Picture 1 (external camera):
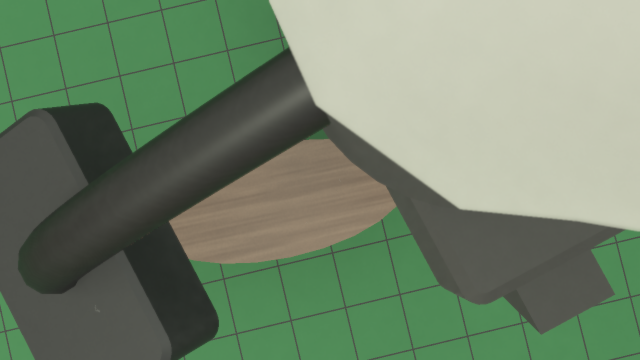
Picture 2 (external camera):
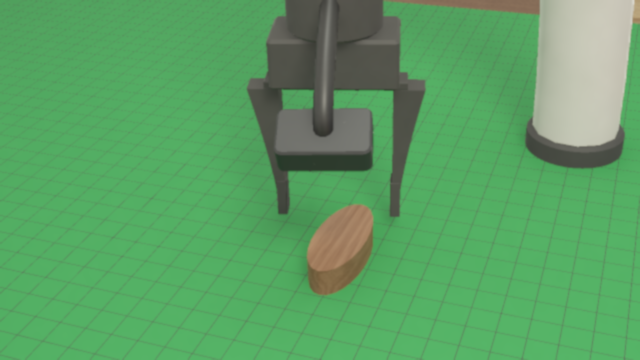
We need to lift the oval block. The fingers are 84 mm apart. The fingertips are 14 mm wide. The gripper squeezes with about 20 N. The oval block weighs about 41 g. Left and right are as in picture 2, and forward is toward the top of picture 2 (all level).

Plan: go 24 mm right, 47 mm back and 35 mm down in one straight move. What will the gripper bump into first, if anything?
The table
